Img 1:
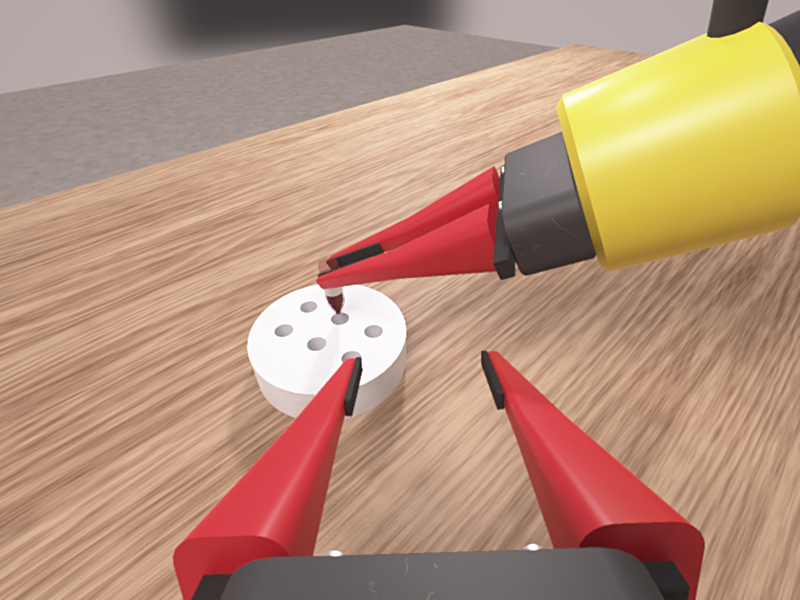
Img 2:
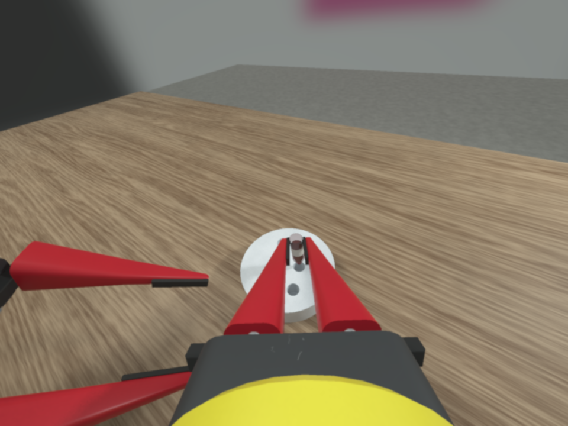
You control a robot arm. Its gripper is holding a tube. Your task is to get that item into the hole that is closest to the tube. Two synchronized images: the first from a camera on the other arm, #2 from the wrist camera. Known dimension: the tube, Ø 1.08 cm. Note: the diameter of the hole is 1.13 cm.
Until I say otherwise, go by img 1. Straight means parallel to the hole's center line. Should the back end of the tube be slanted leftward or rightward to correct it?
It should be slanted rightward.
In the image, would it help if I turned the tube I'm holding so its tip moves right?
No
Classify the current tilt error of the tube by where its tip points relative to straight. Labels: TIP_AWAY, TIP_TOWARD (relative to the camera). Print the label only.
TIP_AWAY
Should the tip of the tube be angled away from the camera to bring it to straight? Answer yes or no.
no
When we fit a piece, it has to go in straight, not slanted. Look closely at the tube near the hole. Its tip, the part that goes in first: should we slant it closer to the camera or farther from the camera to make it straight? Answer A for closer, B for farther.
A
